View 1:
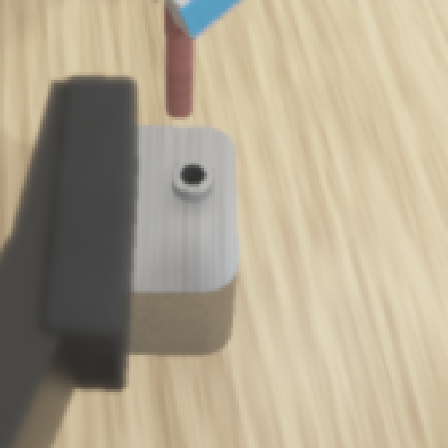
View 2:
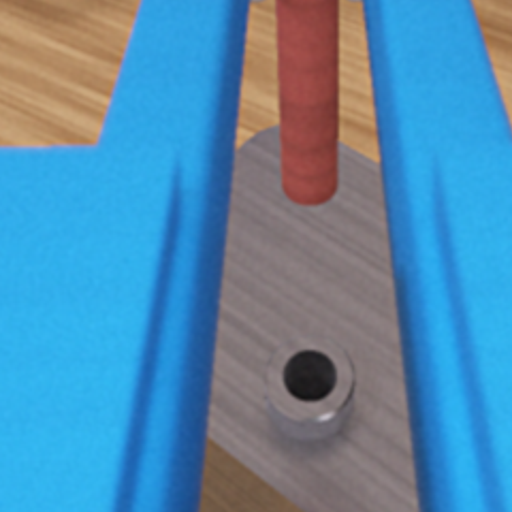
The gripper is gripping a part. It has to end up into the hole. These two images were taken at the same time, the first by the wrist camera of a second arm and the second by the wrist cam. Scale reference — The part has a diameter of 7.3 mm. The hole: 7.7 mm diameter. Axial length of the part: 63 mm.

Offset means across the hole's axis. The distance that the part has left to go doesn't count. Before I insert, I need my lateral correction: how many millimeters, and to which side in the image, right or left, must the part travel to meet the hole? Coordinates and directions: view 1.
3.5 mm, right

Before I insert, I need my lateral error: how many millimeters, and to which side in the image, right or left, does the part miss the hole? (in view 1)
3.5 mm, left

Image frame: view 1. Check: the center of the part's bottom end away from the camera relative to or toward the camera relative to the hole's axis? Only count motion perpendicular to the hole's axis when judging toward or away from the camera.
Toward

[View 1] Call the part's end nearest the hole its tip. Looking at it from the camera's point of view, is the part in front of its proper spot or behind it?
front
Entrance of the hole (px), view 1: [192, 174]
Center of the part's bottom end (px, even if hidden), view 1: [179, 110]
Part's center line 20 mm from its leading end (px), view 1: [179, 61]
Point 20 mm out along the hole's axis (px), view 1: [192, 134]
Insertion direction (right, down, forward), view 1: [0.03, 0.71, 0.70]
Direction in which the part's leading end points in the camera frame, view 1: [0.01, 0.71, 0.70]
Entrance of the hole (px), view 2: [310, 375]
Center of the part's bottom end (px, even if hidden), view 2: [310, 187]
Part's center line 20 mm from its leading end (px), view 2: [308, 76]
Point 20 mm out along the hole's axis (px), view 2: [309, 285]
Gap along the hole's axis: 33.9 mm
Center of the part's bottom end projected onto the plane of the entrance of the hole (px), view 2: [311, 347]
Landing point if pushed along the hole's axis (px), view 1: [180, 181]
